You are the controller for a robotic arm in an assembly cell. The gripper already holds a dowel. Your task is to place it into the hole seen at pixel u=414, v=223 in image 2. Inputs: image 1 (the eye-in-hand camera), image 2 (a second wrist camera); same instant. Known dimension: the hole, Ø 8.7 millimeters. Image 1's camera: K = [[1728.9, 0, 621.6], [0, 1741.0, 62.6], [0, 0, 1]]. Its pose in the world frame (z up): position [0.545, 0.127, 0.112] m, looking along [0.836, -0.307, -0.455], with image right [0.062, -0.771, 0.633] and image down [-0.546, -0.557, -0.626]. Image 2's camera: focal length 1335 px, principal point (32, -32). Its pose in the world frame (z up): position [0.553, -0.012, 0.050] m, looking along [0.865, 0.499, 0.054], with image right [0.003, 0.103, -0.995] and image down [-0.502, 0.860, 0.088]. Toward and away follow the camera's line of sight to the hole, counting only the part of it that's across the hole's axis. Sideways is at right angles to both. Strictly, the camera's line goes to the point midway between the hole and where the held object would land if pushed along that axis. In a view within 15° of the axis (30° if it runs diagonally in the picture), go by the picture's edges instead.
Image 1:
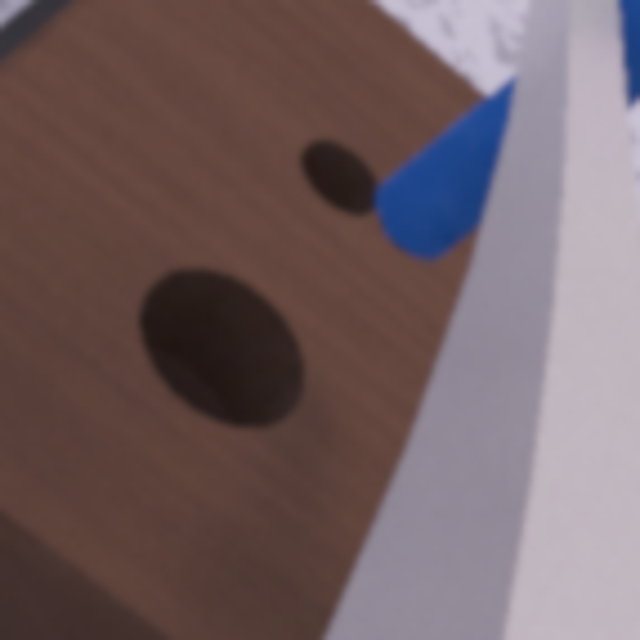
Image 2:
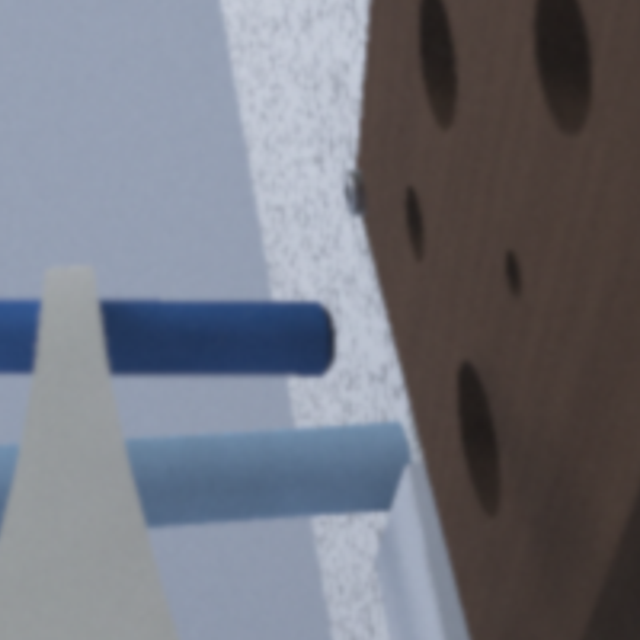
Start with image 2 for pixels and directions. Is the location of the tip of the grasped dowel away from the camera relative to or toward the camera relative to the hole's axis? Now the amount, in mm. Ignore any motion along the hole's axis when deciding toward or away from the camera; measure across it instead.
14 mm toward
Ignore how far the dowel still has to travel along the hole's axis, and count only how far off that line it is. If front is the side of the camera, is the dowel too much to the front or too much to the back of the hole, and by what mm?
Too much to the front, 14 mm.
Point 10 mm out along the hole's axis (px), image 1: (404, 109)
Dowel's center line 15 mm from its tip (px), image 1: (533, 122)
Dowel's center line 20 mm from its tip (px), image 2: (133, 337)
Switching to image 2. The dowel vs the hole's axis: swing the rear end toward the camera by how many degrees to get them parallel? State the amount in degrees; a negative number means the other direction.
-4
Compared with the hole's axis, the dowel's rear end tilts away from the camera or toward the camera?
Toward
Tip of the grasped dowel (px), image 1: (403, 226)
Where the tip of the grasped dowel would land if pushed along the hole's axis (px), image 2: (458, 329)
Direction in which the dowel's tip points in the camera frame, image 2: [1.00, 0.01, 0.00]
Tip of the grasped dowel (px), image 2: (330, 338)
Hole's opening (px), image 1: (341, 177)
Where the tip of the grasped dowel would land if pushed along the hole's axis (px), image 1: (314, 317)
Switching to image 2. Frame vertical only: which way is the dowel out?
Toward the bottom
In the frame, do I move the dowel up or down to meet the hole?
up
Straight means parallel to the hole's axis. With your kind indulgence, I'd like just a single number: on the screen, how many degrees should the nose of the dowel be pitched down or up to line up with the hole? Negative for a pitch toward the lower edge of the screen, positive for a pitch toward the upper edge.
+5°
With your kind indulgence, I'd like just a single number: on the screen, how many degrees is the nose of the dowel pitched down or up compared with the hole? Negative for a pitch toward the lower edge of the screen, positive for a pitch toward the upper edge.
-5°
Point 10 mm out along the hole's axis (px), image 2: (325, 230)
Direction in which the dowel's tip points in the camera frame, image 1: [-0.71, 0.56, 0.42]
